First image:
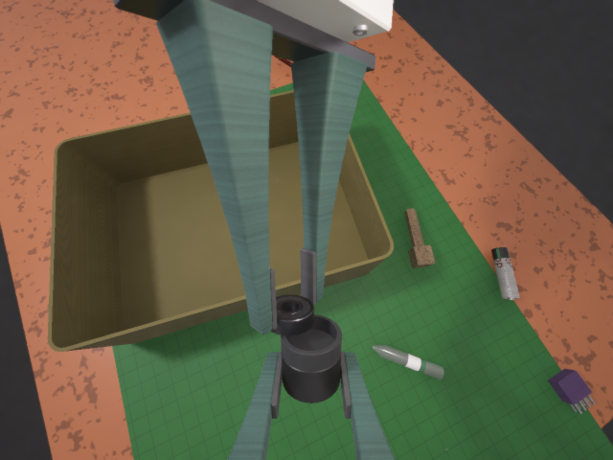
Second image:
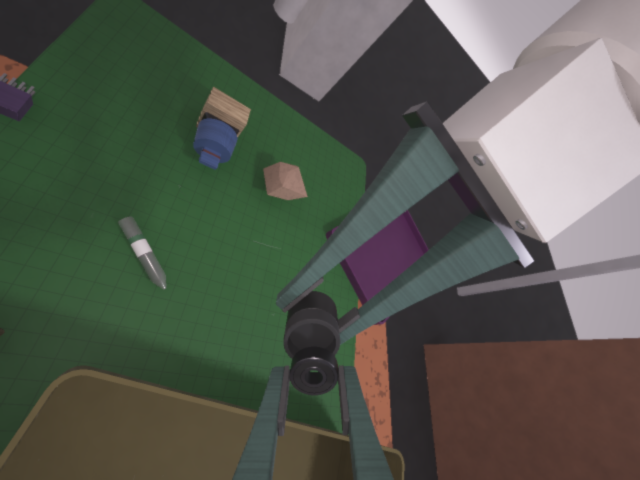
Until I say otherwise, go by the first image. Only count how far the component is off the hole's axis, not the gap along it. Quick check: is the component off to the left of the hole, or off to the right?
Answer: It's off to the left.

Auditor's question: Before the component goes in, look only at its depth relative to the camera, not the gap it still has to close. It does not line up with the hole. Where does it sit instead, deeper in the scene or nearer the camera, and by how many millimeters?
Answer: Deeper in the scene, 7.4 mm
